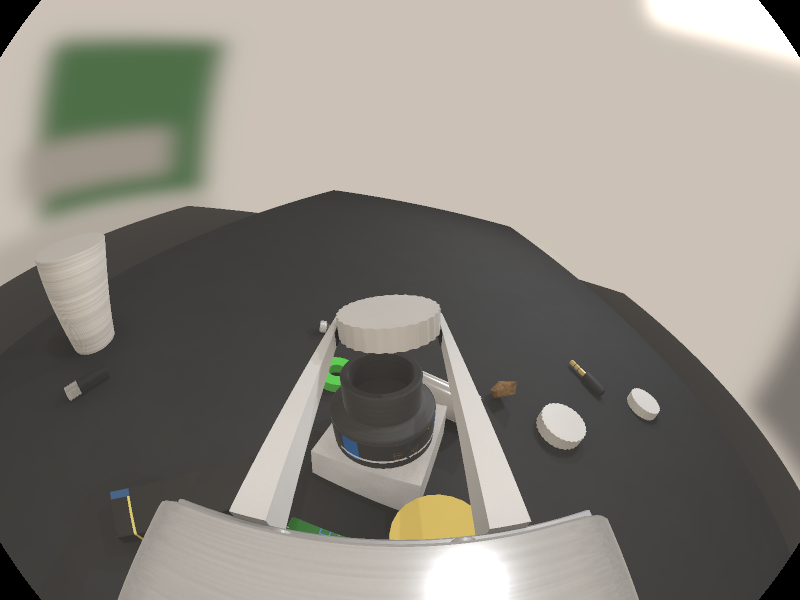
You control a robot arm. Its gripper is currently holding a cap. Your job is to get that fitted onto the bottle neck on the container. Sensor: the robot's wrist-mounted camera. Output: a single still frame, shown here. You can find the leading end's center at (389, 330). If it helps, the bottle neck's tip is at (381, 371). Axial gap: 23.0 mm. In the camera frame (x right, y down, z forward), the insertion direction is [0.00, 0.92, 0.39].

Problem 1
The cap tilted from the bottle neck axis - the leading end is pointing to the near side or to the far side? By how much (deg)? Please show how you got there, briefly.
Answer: If it were straight, the cap would be seen about 61° from end-on
It's seen about 67° from end-on
Its tail end leans 67 - 61 = 6° to the far side, so its leading end points to the near side
Answer: 6° to the near side
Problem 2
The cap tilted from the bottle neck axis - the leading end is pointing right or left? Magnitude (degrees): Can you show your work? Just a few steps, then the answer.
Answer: Leading end at (389, 330)
10 mm back along its center line: (387, 311)
If it were straight, that would be at (389, 311)
The difference has a component of 1.3 px left
At about 2.11 px/mm, that's 1.3 / 2.11 = 0.6 mm
Its tail end leans asin(0.6 / 10) = 3° that way, so its leading end points right
Answer: 3° right
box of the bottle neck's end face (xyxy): [341, 350, 420, 398]
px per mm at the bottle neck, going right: 1.9
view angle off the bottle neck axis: 53°
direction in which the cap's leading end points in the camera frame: [0.07, 0.96, 0.29]
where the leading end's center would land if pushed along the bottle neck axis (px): (390, 368)
